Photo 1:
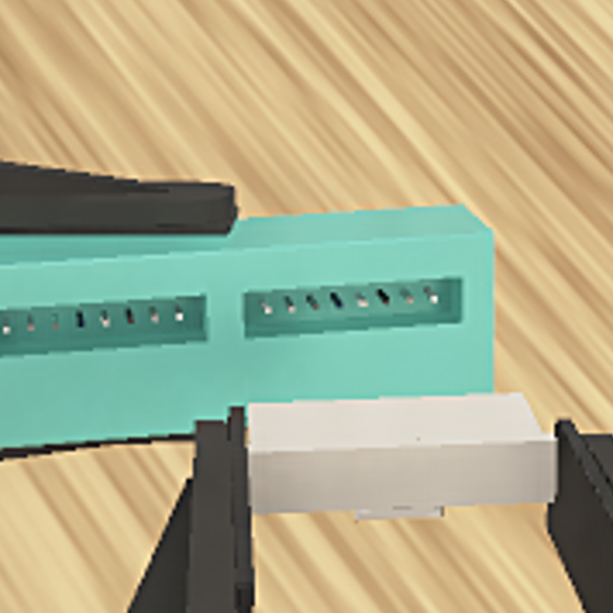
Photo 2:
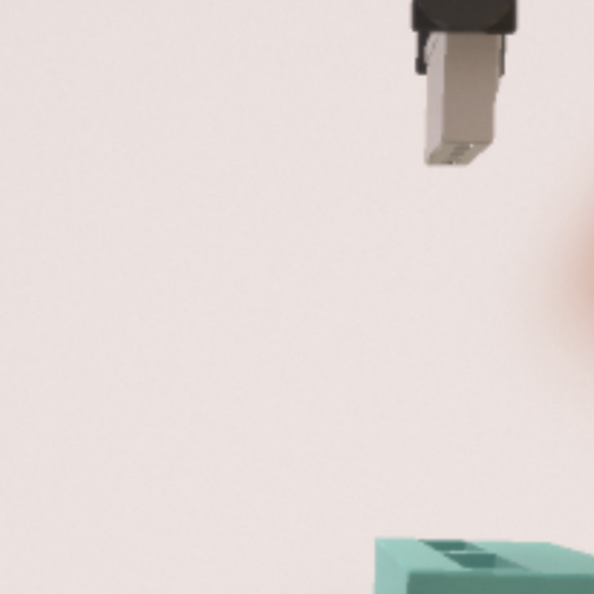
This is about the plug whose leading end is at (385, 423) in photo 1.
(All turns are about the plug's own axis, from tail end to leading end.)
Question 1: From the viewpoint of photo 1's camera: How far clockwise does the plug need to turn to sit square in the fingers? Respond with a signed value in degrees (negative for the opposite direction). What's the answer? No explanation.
5

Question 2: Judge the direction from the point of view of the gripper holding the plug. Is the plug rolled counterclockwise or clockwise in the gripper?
Counterclockwise

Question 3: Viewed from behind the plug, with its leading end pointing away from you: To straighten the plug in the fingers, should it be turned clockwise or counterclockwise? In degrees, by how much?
5° clockwise

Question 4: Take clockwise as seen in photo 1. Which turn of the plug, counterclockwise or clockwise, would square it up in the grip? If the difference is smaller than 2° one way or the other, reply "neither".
Clockwise
